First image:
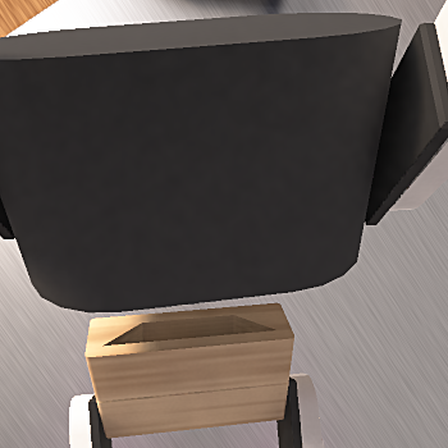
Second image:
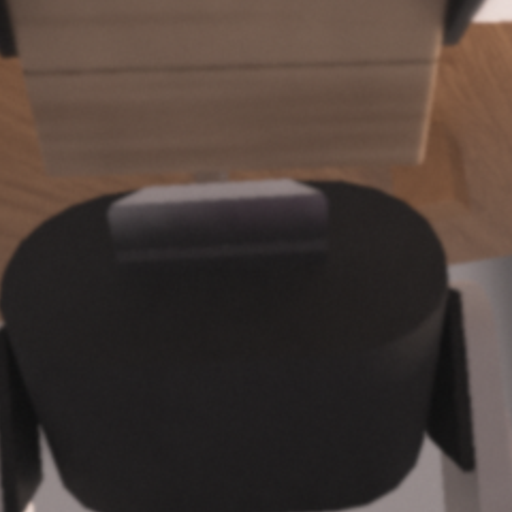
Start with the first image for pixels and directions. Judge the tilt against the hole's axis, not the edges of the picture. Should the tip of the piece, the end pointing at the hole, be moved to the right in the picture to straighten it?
No
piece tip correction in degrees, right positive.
-2
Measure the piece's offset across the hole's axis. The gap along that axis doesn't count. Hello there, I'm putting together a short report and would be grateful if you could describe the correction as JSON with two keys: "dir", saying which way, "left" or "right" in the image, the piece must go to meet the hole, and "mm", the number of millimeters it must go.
{"dir": "left", "mm": 2.3}
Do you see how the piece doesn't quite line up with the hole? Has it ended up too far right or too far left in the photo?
It's ended up too far right.
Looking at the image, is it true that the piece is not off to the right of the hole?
No
